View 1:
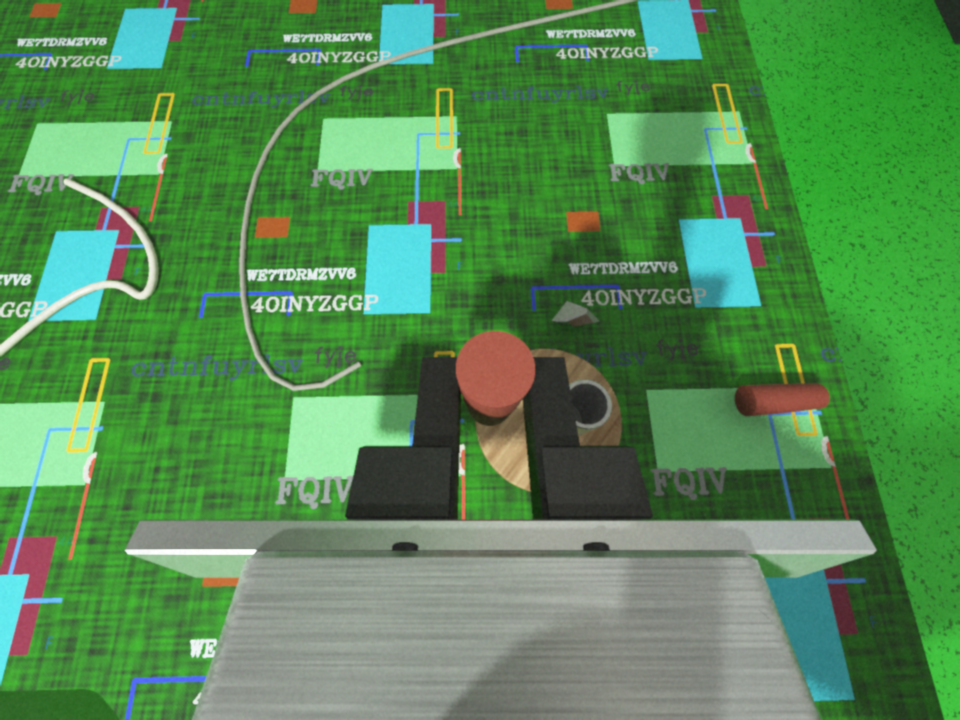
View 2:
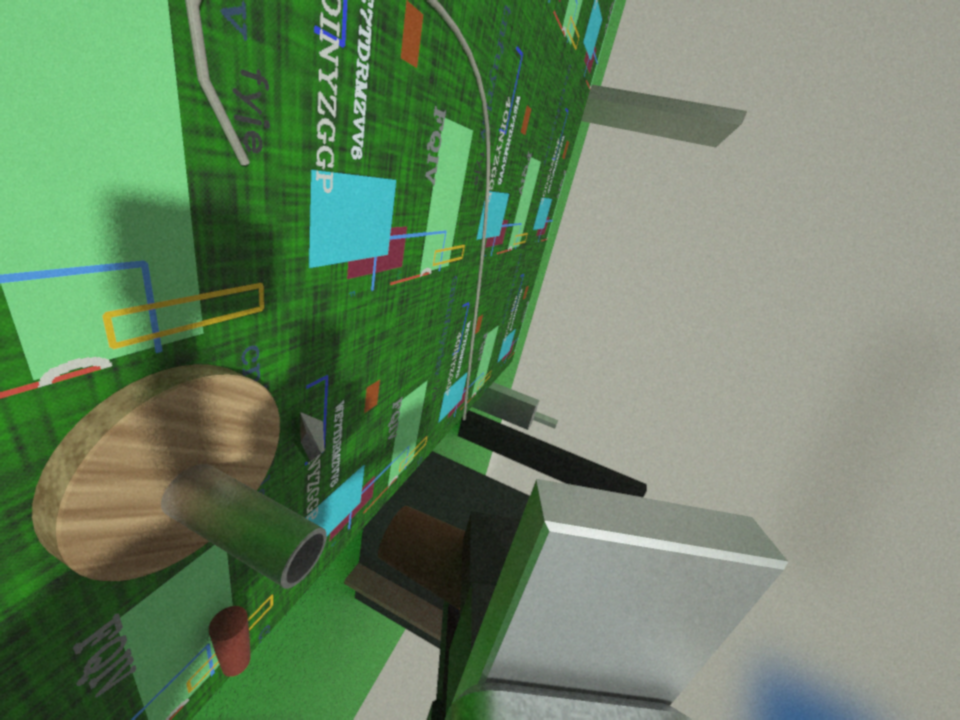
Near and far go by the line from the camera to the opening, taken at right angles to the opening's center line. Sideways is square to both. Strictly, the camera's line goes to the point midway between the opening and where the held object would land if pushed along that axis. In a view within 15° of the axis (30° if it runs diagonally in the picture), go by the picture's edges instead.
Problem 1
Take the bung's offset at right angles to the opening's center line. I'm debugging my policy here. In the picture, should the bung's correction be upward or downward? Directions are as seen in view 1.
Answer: Upward

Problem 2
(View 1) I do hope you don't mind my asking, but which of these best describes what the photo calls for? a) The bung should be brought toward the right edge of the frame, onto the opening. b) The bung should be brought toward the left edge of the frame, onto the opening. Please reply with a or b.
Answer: a
